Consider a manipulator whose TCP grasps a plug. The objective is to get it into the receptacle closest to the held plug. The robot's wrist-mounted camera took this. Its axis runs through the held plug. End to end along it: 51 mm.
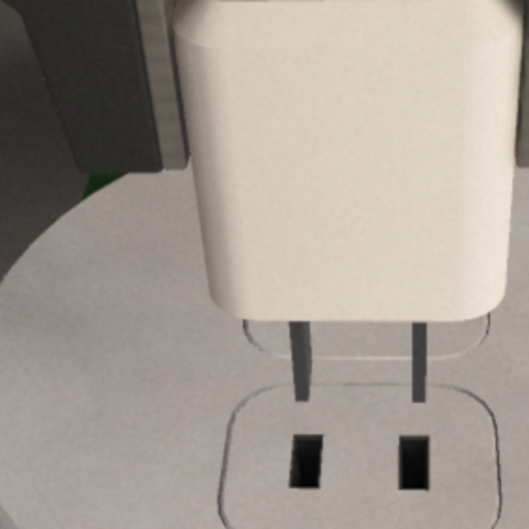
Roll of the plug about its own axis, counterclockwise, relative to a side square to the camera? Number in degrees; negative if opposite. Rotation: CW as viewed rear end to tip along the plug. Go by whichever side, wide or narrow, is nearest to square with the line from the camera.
-3.1

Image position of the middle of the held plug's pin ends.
(361, 384)

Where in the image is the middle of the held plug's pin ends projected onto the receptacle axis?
(357, 382)

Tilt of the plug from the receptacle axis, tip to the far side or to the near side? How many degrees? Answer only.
0.2 degrees to the far side

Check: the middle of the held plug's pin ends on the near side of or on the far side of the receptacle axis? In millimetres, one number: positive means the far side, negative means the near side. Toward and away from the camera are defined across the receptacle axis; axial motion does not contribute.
-0.3

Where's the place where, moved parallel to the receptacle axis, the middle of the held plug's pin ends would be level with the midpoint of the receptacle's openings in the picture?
(363, 463)

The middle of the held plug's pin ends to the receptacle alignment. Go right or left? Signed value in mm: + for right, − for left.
-0.5

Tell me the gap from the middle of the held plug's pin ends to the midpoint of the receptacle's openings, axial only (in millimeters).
13.3

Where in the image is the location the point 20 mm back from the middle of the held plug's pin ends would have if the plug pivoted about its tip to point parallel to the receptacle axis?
(356, 244)

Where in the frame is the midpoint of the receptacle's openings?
(359, 461)

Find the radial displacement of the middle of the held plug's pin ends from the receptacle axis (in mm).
0.6
